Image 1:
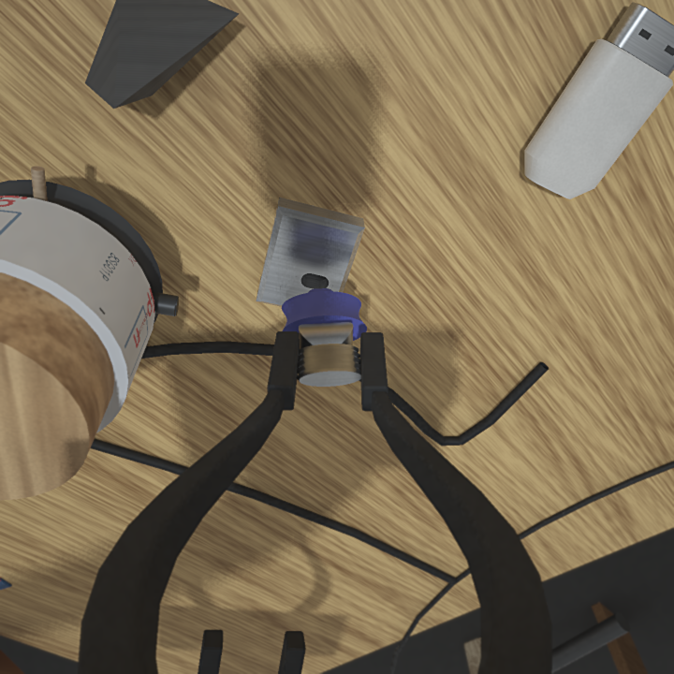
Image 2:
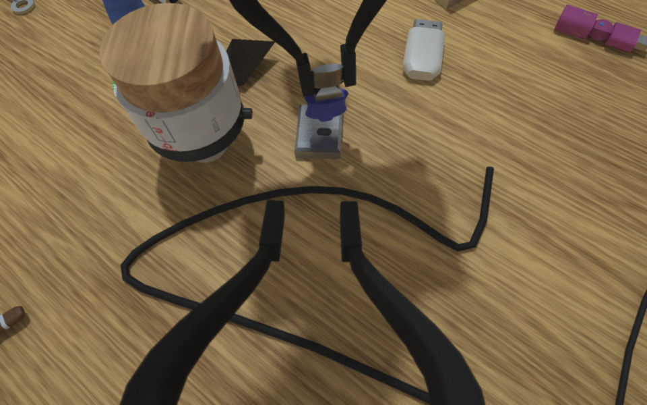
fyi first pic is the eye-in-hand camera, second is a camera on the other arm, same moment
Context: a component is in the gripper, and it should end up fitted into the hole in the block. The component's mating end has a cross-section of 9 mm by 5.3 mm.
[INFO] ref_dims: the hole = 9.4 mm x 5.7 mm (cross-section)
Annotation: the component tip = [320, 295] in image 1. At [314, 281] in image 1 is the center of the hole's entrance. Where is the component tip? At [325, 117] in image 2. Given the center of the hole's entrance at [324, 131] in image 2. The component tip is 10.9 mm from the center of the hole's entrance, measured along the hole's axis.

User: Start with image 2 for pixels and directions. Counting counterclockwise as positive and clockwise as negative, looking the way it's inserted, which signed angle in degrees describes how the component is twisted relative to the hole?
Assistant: 16°

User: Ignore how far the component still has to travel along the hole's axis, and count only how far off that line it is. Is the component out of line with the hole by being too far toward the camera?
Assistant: No

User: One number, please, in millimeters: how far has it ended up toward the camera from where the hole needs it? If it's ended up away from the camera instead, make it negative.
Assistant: -2 mm

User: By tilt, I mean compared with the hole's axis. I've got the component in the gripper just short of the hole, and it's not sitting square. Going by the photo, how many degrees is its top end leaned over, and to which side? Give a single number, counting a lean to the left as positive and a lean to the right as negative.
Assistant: -3°

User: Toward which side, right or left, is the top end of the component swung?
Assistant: right

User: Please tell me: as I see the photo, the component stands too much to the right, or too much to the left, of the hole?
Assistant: Too much to the right

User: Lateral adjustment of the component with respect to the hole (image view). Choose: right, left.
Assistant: Left
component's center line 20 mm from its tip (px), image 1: [325, 333]
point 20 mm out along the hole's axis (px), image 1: [315, 316]
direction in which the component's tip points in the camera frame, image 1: [-0.10, -0.60, 0.79]
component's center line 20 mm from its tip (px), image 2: [326, 94]
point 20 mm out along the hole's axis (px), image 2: [323, 110]
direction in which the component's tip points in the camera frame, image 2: [-0.02, 0.46, 0.89]
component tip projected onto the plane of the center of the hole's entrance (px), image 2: [326, 129]
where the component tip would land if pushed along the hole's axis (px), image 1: [319, 277]

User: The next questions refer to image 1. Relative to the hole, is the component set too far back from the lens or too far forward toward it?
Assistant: Too far forward toward the lens, 2 mm.

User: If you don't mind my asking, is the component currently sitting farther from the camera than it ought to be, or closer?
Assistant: closer

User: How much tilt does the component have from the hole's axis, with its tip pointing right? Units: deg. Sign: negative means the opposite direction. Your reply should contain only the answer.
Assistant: -3

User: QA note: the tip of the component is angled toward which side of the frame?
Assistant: Left
